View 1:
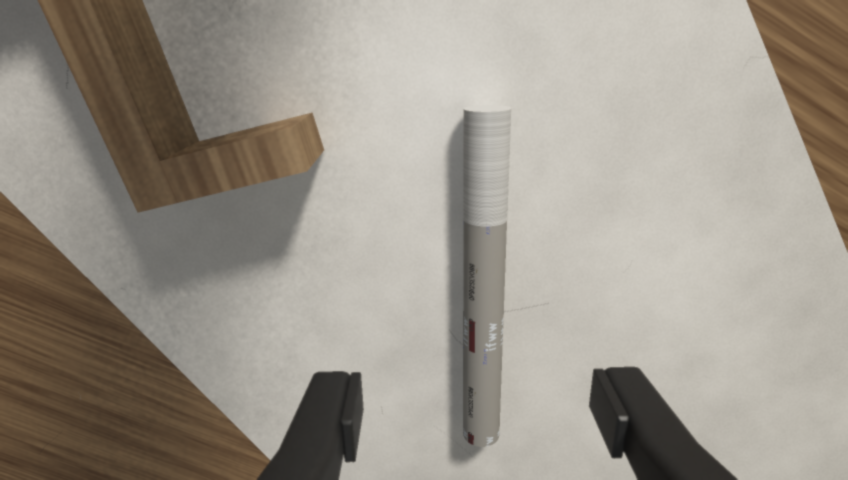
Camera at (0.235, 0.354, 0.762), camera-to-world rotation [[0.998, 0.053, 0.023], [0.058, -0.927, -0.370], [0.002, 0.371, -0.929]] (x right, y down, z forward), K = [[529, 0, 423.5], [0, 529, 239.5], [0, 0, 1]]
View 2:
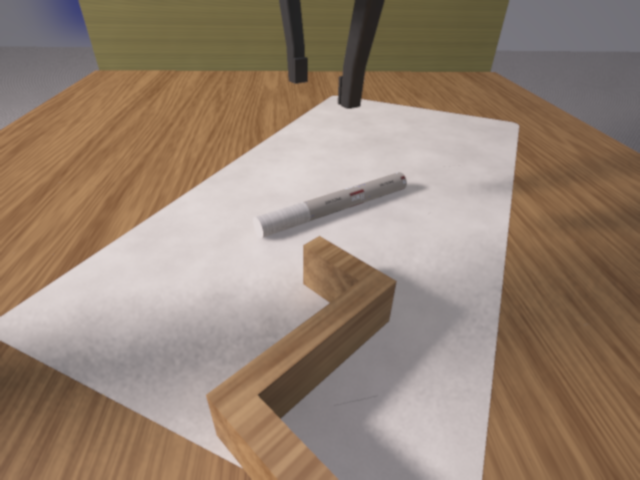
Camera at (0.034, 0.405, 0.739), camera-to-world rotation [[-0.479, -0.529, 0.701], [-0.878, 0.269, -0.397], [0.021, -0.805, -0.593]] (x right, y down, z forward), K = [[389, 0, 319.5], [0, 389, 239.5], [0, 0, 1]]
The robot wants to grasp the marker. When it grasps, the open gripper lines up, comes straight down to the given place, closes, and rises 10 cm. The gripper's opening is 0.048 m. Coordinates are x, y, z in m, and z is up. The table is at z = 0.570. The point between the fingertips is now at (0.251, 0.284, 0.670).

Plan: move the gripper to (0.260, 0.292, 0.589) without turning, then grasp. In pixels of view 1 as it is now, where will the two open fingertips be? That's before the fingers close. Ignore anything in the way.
(415, 225) and (553, 223)

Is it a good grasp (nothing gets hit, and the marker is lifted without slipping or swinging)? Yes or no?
No
